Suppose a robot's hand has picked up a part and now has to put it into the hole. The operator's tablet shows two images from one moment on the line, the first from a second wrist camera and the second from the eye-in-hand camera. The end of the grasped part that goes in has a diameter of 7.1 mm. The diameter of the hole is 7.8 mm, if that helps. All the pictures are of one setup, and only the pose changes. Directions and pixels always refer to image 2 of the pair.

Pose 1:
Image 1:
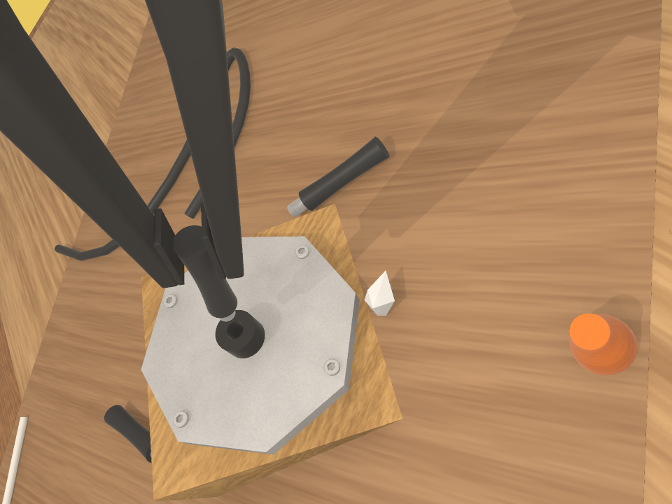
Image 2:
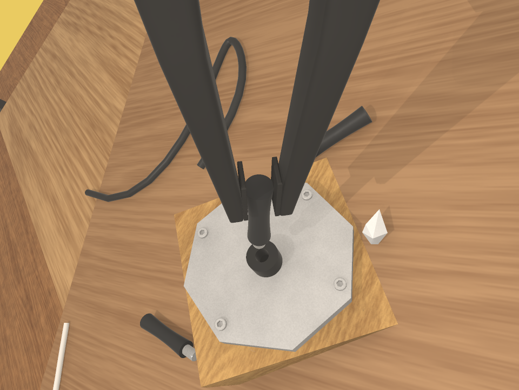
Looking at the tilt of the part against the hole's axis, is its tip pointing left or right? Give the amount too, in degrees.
left, 15°
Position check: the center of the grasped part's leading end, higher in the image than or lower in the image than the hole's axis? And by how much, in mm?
higher, 3 mm

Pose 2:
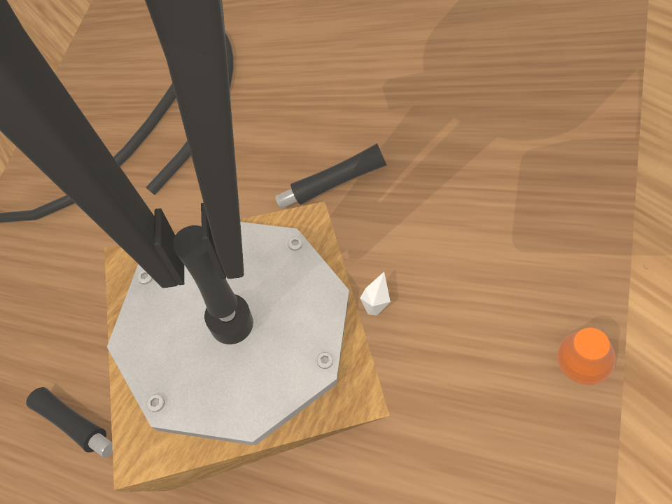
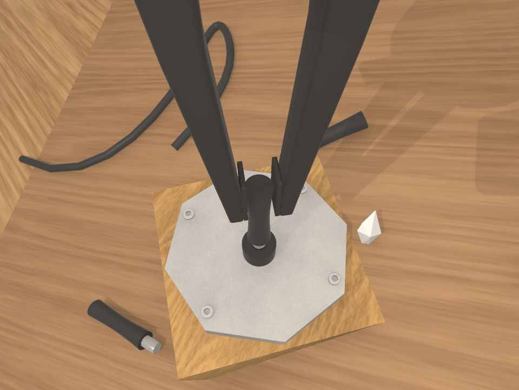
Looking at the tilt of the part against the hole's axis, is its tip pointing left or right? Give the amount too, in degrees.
0°
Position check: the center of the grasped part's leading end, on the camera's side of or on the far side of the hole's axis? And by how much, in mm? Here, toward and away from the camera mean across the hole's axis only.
0 mm

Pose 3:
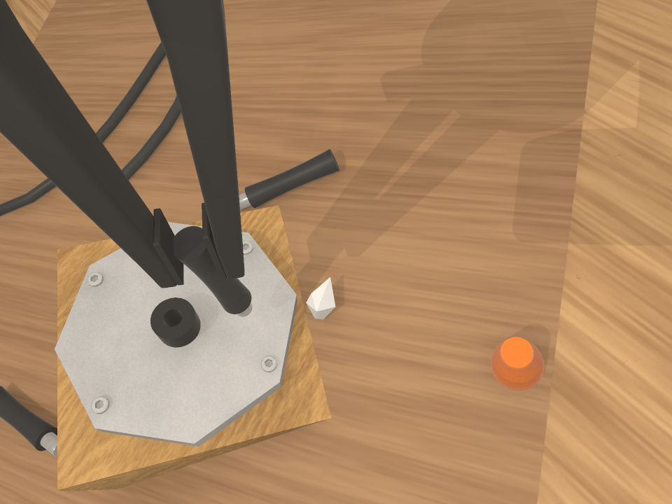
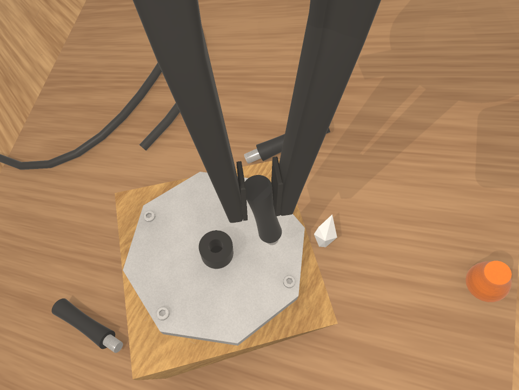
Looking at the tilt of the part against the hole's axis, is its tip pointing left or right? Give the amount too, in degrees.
right, 9°
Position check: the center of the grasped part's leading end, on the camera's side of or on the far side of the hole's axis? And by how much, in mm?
0 mm

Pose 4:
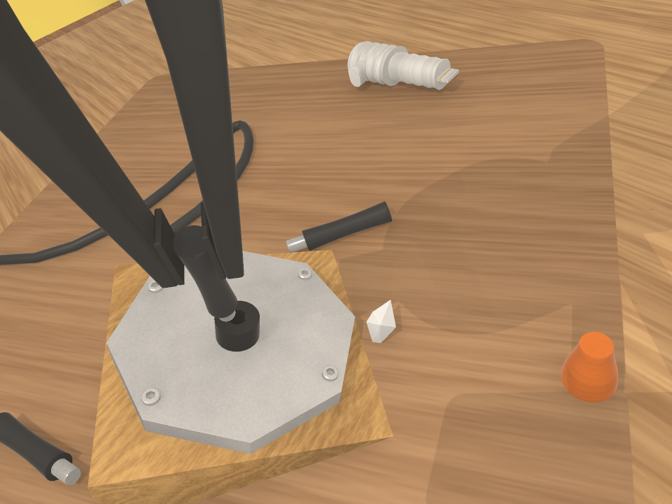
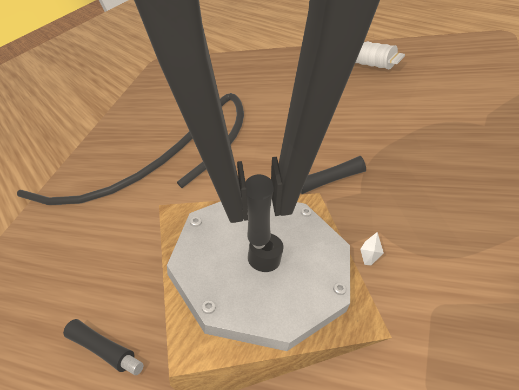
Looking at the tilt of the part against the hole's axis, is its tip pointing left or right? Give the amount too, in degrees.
right, 3°
